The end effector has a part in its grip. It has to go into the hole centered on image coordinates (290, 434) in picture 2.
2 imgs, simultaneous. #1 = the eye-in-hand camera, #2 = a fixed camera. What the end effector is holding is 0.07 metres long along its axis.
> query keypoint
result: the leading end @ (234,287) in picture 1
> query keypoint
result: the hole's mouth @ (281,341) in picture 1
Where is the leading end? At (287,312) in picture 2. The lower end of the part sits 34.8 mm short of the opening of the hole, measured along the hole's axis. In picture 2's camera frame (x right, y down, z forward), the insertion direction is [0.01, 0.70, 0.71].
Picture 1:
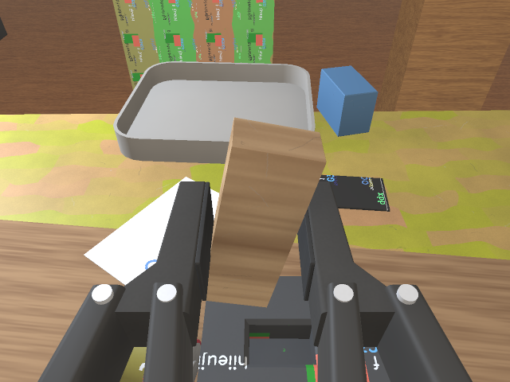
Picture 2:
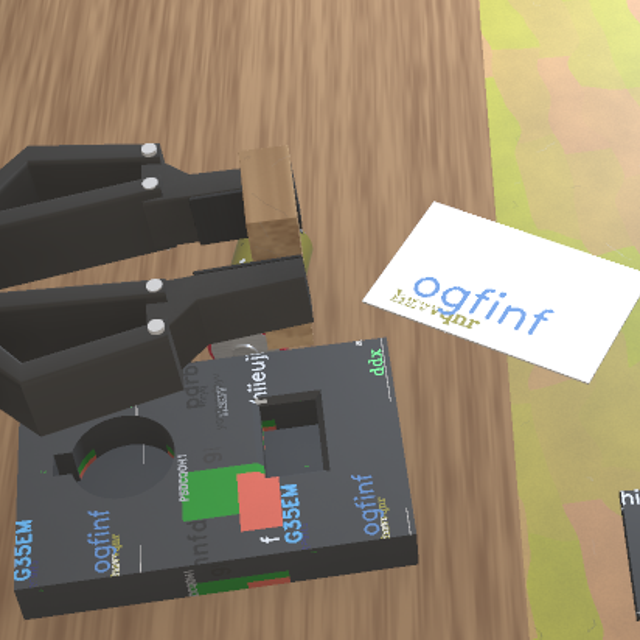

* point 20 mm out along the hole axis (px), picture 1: (284,317)
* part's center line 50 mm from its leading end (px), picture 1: (262,193)
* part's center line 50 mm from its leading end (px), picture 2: (273,223)
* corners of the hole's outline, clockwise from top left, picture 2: (258,402), (314,395), (323,466), (264,474)
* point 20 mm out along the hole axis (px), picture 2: (284,393)
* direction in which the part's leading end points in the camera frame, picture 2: [-0.02, 0.55, 0.83]
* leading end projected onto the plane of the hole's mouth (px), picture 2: (297,385)
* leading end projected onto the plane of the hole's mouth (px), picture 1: (237,333)
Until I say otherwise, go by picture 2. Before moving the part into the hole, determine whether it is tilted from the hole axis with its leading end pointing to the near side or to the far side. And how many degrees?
far side, 11°
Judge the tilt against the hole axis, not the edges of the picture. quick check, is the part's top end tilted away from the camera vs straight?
no
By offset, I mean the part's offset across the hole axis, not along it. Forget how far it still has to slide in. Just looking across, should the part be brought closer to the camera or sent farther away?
closer
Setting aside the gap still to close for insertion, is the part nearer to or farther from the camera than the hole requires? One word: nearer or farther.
farther
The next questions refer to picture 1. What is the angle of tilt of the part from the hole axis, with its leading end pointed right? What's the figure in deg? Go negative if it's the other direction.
-12
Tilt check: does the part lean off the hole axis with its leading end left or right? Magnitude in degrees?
left, 12°
